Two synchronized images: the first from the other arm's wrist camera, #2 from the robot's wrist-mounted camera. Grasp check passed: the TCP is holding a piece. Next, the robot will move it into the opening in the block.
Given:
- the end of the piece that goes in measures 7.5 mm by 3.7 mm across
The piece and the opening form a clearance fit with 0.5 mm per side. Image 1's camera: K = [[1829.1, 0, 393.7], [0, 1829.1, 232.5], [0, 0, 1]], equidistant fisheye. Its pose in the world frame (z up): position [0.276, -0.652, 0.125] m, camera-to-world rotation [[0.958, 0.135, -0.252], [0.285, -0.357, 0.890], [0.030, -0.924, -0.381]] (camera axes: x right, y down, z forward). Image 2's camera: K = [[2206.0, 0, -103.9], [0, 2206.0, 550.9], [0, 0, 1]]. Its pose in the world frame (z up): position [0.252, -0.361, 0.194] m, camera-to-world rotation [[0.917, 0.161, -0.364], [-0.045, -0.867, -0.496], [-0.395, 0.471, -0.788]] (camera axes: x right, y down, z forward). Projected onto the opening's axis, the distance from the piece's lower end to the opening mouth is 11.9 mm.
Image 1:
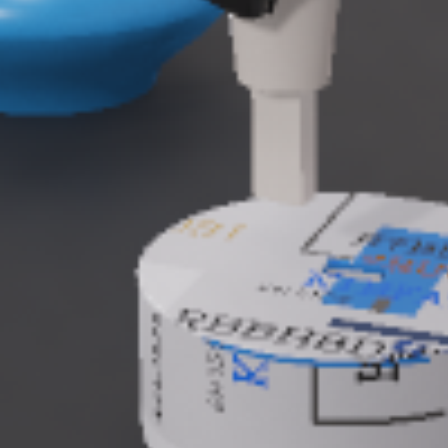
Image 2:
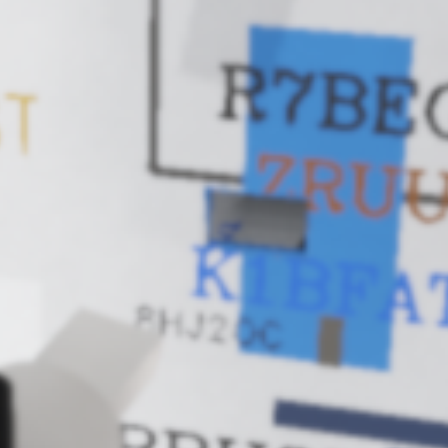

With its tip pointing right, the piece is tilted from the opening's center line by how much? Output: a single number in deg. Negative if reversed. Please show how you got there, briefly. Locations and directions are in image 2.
Tip at [118, 339]
10 mm back along its center line: [75, 390]
If it were straight, that would be at [78, 390]
The difference has a component of 2.5 px left
At about 12.28 px/mm, that's 2.5 / 12.28 = 0.2 mm
Its tail end leans asin(0.2 / 10) = 1° that way, so its tip points right
Answer: 1
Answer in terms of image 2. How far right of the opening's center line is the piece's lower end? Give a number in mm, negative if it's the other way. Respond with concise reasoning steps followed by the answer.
Tip at [118, 339], opening at [256, 223]
Gap along the axis ≈ 11.9 mm
Pushed straight in, it lands at [162, 284]
Its miss has a component of 89.0 px left
Scale that way ≈ 11.55 px/mm
Offset = 89.0 / 11.55 = 7.7 mm
Answer: -7.7
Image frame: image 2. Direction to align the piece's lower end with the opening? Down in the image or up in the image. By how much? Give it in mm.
up, 7.0 mm
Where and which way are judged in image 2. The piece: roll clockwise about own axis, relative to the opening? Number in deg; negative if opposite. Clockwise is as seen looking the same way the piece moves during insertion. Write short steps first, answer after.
Across its tip, its midline runs from [76, 325] to [161, 354]
Matched to the opening, that would run from [75, 333] to [162, 345]
So it's rolled about 12° clockwise
Answer: 12
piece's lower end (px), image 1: [284, 198]
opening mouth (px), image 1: [354, 270]
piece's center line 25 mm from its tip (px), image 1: [282, 18]
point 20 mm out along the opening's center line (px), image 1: [358, 133]
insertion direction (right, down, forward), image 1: [-0.03, 0.92, 0.38]
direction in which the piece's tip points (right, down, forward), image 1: [-0.01, 0.93, 0.38]
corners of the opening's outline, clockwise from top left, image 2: [207, 190], [308, 201], [305, 255], [206, 244]
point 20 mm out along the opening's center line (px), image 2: [186, 315]
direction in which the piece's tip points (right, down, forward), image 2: [0.41, -0.47, 0.78]
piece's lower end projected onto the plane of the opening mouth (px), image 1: [284, 279]
